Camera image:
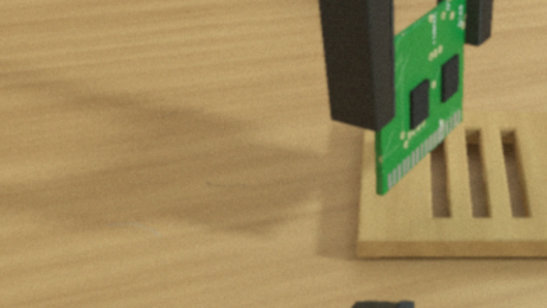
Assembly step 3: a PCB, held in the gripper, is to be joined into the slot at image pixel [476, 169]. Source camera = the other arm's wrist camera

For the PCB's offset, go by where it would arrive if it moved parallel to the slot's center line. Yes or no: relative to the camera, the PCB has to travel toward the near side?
No

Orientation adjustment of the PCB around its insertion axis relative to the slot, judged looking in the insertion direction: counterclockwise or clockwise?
counterclockwise

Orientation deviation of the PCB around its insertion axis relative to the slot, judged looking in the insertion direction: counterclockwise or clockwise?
clockwise

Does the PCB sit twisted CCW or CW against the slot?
It sits twisted 28.3° CW.

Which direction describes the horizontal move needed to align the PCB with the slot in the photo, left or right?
Right

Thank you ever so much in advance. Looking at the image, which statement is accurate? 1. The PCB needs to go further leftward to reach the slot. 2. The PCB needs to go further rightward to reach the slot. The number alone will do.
2
